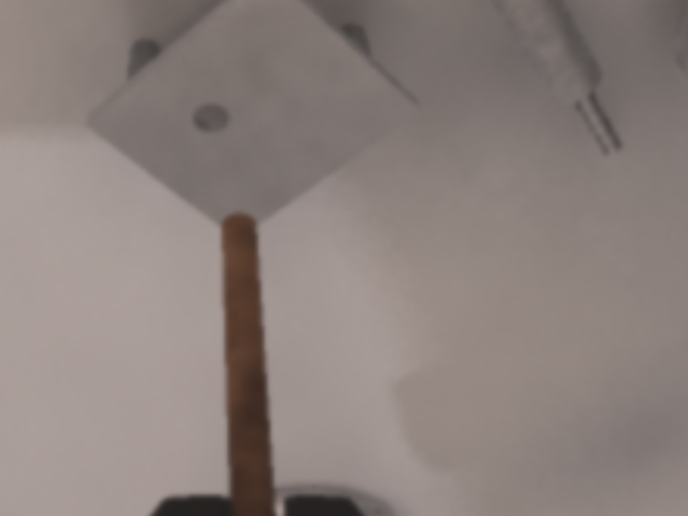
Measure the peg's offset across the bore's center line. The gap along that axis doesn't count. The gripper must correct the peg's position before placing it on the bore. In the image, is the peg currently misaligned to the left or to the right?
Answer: To the right
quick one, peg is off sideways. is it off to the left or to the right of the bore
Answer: to the right
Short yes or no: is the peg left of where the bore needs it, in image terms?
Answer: No
